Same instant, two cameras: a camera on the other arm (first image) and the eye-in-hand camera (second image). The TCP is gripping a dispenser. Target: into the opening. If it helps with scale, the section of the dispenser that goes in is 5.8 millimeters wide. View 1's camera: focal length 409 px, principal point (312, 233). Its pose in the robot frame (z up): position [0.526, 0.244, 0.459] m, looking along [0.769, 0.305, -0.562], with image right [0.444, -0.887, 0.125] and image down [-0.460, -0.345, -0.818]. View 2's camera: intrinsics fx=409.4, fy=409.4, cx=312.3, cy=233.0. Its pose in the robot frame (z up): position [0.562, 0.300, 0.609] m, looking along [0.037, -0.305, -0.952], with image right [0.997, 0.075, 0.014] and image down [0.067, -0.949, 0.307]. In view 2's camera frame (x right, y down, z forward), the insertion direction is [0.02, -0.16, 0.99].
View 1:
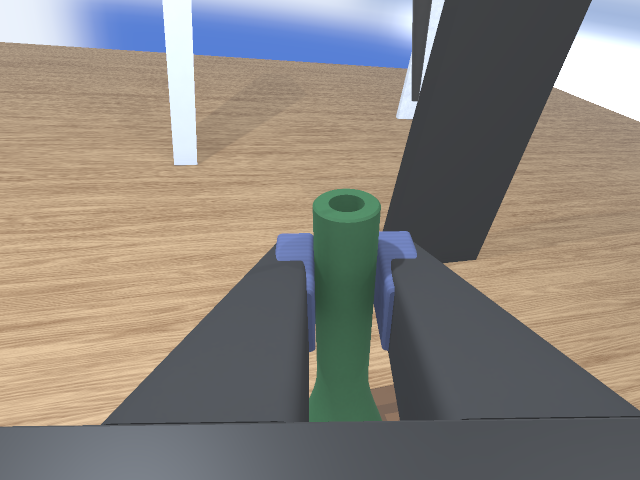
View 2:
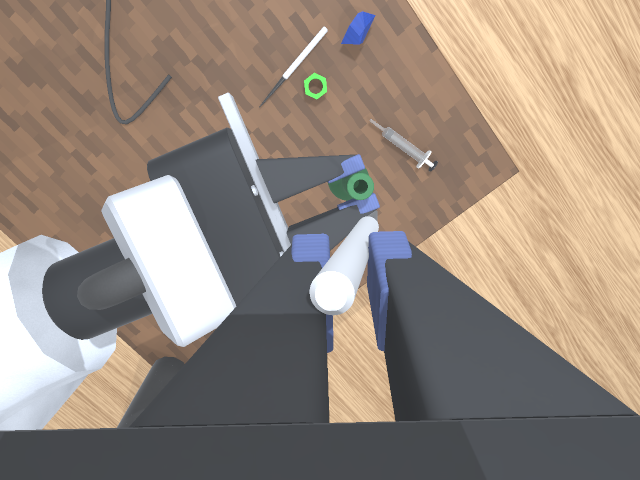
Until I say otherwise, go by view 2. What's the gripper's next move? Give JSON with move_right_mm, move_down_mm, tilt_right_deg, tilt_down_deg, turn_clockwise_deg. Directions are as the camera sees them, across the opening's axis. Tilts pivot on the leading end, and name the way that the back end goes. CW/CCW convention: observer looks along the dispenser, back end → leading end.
{"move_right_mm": -5.0, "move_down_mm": -9.6, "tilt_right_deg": 11, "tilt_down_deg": 0, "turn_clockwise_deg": 0}
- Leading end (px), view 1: (415, 100)
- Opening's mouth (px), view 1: (346, 203)
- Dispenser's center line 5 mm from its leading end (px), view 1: (417, 69)
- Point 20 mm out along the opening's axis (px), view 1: (349, 92)
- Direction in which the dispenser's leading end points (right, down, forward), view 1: [0.10, 0.73, 0.68]
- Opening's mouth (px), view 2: (360, 186)
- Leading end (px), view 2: (376, 211)
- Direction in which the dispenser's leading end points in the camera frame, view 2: [0.21, -0.16, 0.97]
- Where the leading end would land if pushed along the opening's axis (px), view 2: (370, 207)
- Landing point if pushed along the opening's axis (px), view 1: (403, 199)
